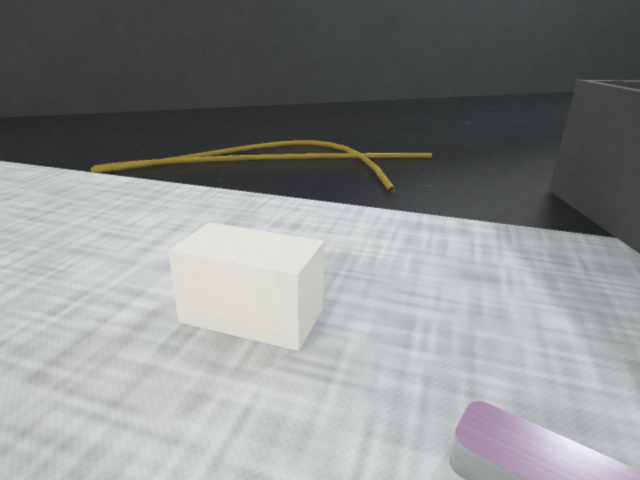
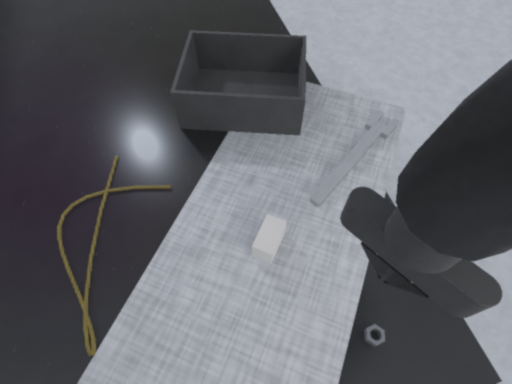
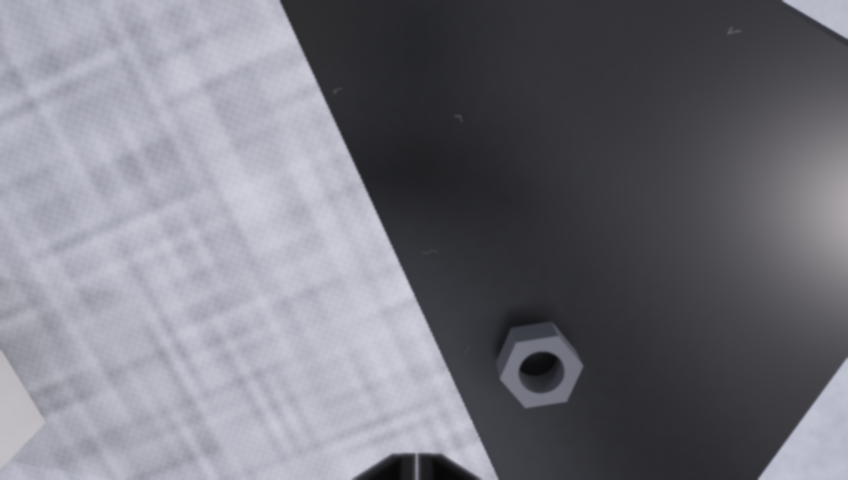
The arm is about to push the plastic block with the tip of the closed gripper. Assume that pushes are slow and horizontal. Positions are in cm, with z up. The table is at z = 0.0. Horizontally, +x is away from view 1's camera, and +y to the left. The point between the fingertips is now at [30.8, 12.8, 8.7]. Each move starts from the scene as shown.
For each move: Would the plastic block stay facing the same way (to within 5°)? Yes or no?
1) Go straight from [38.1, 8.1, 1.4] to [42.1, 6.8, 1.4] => No
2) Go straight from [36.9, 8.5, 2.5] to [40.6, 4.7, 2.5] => No
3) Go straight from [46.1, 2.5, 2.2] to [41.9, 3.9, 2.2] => No
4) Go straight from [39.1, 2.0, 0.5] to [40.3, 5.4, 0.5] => No
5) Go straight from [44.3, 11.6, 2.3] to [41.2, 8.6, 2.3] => No
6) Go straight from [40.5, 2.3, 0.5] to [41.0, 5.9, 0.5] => No
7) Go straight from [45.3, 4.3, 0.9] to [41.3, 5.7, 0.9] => No
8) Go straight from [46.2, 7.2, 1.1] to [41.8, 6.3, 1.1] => No
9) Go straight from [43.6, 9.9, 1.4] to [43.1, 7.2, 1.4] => No
